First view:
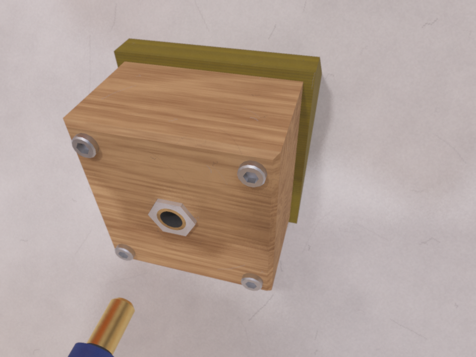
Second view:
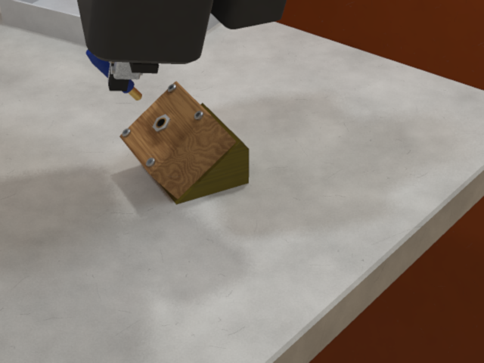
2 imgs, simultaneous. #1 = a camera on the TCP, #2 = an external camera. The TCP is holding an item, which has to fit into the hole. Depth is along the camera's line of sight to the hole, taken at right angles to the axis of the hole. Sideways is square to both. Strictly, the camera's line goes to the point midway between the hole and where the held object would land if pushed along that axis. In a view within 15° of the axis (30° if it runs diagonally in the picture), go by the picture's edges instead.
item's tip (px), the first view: [124, 302]
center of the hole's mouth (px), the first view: [171, 219]
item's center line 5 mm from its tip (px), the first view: [112, 324]
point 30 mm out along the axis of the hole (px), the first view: [113, 326]
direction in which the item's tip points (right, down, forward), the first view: [0.27, -0.67, 0.69]
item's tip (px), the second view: [139, 97]
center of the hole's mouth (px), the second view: [161, 122]
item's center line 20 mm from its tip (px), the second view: [119, 78]
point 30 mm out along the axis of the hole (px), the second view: [132, 95]
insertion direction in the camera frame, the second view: [0.52, 0.52, 0.68]
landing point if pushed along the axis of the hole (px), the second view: [163, 121]
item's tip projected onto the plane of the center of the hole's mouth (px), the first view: [172, 215]
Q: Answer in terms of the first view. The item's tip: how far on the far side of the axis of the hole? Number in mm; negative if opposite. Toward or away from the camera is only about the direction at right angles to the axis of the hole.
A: -1.8
